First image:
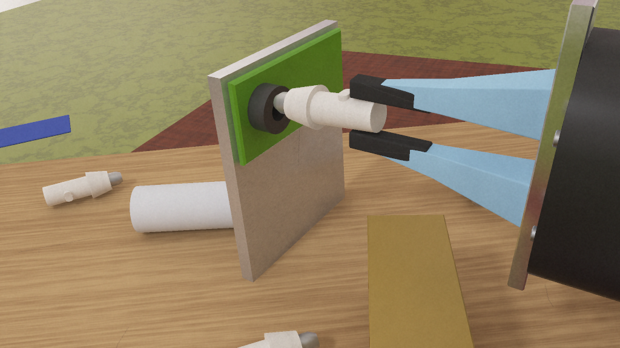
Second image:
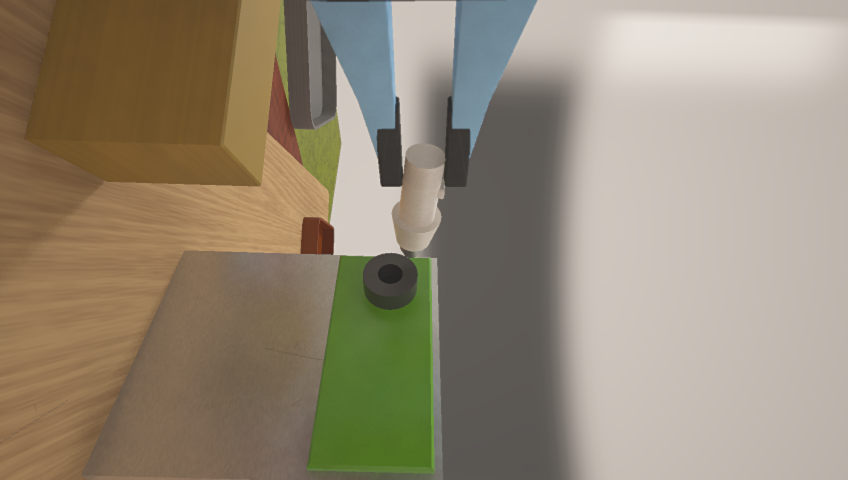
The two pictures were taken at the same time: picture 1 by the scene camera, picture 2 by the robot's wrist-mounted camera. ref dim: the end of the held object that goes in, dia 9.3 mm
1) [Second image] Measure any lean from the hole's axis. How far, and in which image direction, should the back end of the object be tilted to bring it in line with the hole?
4° to the left
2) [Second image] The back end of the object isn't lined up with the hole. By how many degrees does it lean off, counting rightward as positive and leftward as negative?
+4°
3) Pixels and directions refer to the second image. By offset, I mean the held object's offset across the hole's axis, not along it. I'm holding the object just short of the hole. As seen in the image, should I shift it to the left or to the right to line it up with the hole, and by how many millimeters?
To the left, 8 mm
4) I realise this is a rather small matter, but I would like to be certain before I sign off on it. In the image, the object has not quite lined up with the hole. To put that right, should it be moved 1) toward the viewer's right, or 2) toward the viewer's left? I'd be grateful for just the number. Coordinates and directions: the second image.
2
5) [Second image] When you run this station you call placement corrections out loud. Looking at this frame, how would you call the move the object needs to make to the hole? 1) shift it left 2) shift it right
1
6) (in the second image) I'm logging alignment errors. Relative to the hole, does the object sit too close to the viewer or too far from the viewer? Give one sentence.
It sits too far from the viewer.
